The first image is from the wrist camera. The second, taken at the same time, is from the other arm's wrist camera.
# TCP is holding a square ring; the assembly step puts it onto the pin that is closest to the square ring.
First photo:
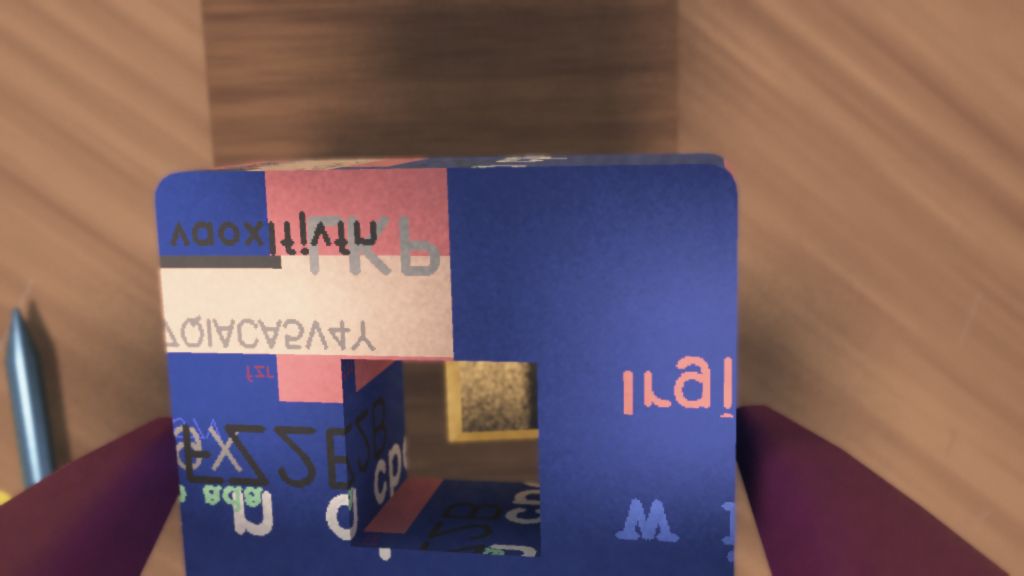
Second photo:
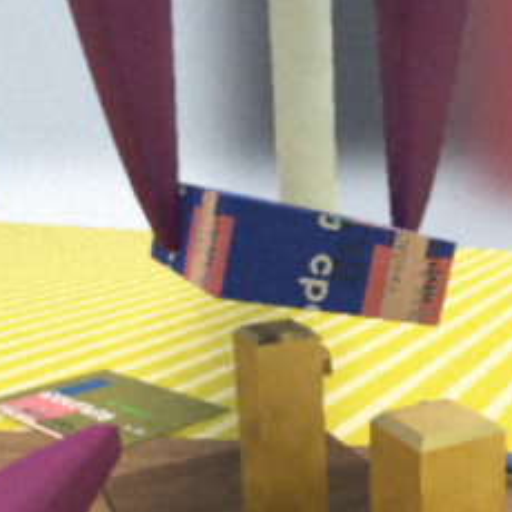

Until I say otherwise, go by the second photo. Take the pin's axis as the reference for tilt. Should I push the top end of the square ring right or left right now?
Left

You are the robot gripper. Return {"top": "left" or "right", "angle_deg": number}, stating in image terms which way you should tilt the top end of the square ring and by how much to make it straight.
{"top": "left", "angle_deg": 13}

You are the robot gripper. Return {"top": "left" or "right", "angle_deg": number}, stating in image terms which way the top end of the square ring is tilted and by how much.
{"top": "right", "angle_deg": 13}

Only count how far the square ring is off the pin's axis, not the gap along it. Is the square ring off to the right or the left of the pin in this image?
The right

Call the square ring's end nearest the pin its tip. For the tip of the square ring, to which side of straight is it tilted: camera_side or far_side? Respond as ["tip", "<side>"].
["tip", "camera_side"]

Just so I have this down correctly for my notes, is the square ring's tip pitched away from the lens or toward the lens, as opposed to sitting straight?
Toward

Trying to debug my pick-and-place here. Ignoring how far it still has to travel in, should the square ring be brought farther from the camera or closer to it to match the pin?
Closer
